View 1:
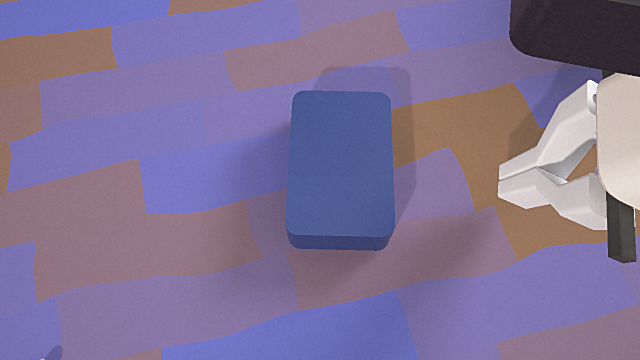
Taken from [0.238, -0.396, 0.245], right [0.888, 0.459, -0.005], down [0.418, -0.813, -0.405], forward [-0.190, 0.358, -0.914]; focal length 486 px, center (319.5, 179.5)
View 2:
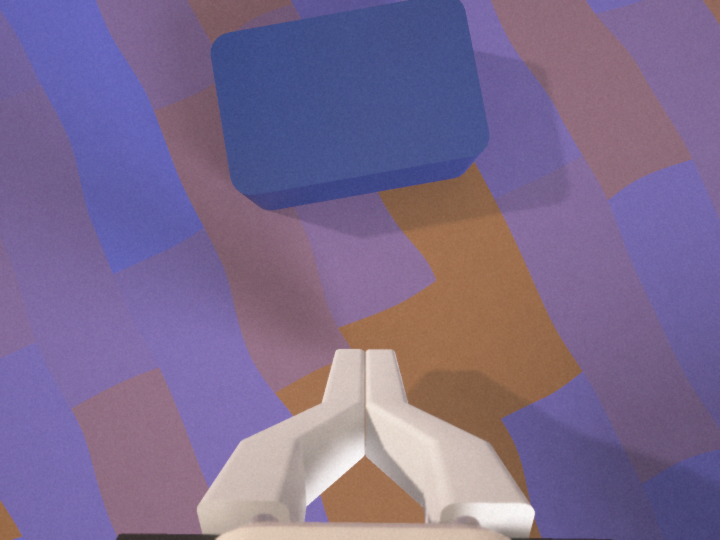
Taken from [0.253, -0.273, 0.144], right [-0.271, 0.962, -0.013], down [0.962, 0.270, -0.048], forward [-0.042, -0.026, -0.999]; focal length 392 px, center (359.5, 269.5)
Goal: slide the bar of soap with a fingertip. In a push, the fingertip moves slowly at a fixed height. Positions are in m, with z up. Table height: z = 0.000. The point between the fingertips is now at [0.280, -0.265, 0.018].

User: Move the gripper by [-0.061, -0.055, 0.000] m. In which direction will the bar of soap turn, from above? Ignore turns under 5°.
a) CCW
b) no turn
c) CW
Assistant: c

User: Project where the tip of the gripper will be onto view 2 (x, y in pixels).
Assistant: [255, 150]

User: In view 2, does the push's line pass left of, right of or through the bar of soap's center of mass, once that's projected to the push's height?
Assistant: Left of it

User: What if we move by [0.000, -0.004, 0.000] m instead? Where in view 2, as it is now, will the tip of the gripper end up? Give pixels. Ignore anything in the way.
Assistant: [352, 372]
